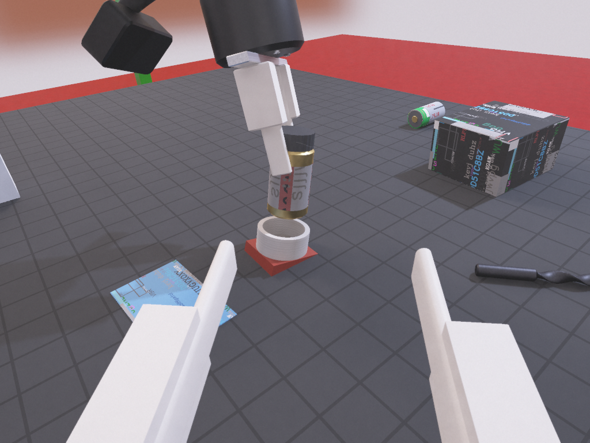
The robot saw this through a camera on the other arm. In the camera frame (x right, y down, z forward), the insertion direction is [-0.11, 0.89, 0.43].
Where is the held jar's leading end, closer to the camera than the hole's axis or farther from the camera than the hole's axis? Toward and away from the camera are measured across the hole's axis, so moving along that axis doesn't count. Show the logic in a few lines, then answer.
Leading end at [287, 211], hole at [283, 227]
Gap along the axis ≈ 9.0 mm
Pushed straight in, it lands at [286, 221]
Its miss has a component of 5.7 px farther from the camera
Scale that way ≈ 0.55 px/mm
Offset = 5.7 / 0.55 = 10.4 mm
=> farther
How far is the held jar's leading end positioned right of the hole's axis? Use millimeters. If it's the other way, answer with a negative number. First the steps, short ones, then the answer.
Leading end at [287, 211], hole at [283, 227]
Gap along the axis ≈ 9.0 mm
Pushed straight in, it lands at [286, 221]
Its miss has a component of 1.5 px right
Scale that way ≈ 1.24 px/mm
Offset = 1.5 / 1.24 = 1.2 mm
=> +1.2
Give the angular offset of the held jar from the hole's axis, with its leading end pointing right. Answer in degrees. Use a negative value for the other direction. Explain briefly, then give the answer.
Leading end at [287, 211]
50 mm back along its center line: [292, 151]
If it were straight, that would be at [293, 151]
The difference has a component of 1.5 px left
At about 1.32 px/mm, that's 1.5 / 1.32 = 1.1 mm
Its tail end leans asin(1.1 / 50) = 1° that way, so its leading end points right
=> +1
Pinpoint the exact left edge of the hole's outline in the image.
[262, 224]
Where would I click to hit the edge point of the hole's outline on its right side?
[305, 229]
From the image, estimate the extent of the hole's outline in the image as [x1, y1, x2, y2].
[262, 217, 305, 237]
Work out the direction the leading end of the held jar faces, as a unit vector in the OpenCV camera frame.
[-0.09, 0.90, 0.43]
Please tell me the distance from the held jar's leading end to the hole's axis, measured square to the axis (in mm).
10.5 mm
